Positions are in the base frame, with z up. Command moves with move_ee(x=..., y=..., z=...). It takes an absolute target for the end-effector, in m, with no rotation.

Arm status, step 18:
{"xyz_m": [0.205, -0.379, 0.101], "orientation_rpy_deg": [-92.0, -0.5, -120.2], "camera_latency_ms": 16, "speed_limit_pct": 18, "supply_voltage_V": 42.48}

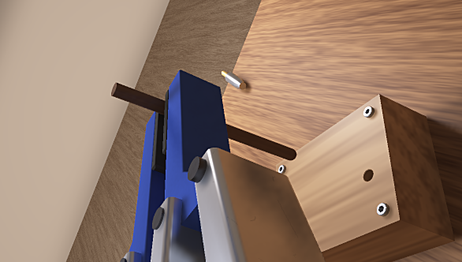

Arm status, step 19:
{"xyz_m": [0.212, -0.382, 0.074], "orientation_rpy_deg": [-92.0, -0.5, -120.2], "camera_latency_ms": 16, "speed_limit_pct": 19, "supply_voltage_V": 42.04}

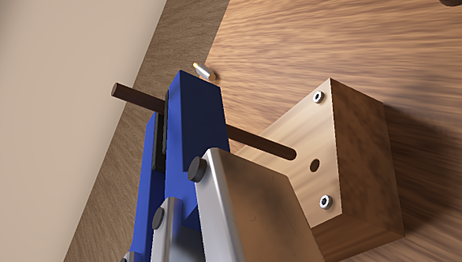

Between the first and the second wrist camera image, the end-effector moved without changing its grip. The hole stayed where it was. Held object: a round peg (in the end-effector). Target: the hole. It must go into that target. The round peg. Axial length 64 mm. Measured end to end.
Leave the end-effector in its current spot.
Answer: move_ee(x=0.212, y=-0.382, z=0.074)
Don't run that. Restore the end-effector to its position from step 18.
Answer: move_ee(x=0.205, y=-0.379, z=0.101)
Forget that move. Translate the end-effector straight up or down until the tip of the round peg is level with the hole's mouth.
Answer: move_ee(x=0.212, y=-0.382, z=0.066)
